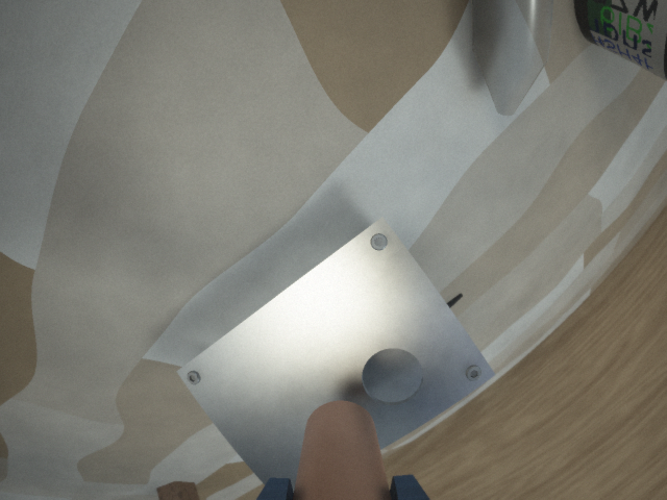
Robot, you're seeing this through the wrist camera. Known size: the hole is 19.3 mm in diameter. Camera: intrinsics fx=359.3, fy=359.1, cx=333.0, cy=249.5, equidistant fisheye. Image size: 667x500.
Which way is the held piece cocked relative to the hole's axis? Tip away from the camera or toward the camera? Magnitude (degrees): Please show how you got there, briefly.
Tip at (340, 431)
20 mm back along its center line: (341, 471)
If it were straight, that would be at (328, 470)
The difference has a component of 1.2 px toward the camera
At about 3.47 px/mm, that's 1.2 / 3.47 = 0.3 mm
Its rear end leans asin(0.3 / 20) = 1° that way, so its tip points away from the camera
So: away, 1°

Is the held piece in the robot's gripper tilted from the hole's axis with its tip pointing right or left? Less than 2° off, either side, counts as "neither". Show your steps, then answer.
Tip at (340, 431)
20 mm back along its center line: (341, 471)
If it were straight, that would be at (328, 470)
The difference has a component of 12.4 px right
At about 4.5 px/mm, that's 12.4 / 4.5 = 2.8 mm
Its rear end leans asin(2.8 / 20) = 8° that way, so its tip points left
So: left

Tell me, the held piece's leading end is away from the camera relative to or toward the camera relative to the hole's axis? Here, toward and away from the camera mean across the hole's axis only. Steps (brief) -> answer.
Tip at (340, 431), hole at (392, 377)
Gap along the axis ≈ 18.7 mm
Pushed straight in, it lands at (347, 405)
Its miss has a component of 32.6 px away from the camera
Scale that way ≈ 2.88 px/mm
Offset = 32.6 / 2.88 = 11.3 mm
So: away
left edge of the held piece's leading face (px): (305, 427)
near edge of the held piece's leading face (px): (344, 400)
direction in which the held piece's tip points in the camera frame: [0.01, 0.02, 1.00]
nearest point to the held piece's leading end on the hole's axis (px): (393, 400)
